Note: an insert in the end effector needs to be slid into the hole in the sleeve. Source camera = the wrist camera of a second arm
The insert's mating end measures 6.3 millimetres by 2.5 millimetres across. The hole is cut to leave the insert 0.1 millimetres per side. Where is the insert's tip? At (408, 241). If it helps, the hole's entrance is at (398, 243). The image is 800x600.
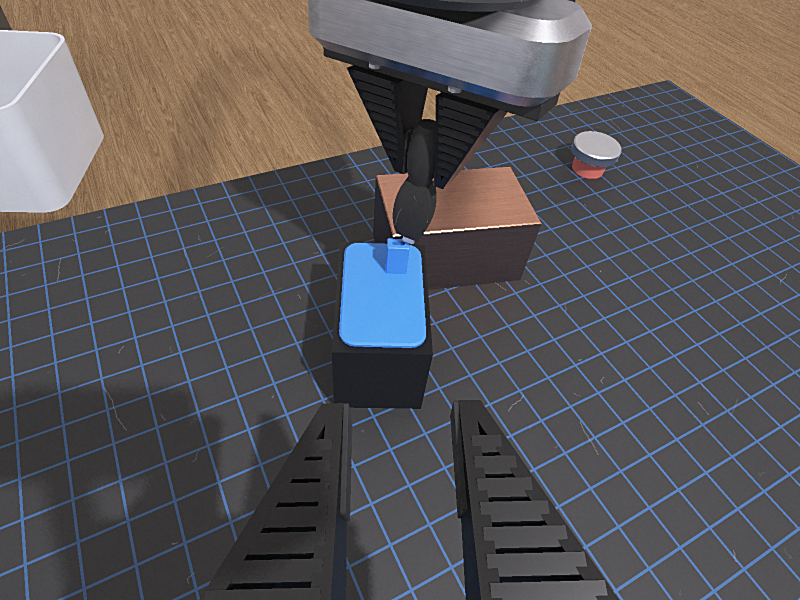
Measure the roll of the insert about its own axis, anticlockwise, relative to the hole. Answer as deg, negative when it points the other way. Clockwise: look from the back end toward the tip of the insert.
-24.5
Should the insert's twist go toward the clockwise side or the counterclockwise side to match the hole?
counterclockwise
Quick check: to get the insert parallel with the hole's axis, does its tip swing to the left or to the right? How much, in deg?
right, 2.6°
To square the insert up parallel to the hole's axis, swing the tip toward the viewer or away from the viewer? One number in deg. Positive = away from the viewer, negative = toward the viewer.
1.2
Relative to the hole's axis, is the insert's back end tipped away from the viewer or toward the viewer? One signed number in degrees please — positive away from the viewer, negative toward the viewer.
1.2
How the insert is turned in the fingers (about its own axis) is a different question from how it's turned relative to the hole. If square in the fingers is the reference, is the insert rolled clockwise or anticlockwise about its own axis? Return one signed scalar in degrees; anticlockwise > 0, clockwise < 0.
9.8
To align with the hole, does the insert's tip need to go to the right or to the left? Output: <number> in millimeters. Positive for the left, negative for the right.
4.8
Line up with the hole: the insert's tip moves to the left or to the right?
left
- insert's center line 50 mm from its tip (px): (424, 156)
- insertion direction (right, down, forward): [-0.08, 0.64, 0.77]
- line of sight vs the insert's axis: 47.9°
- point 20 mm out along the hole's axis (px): (401, 213)
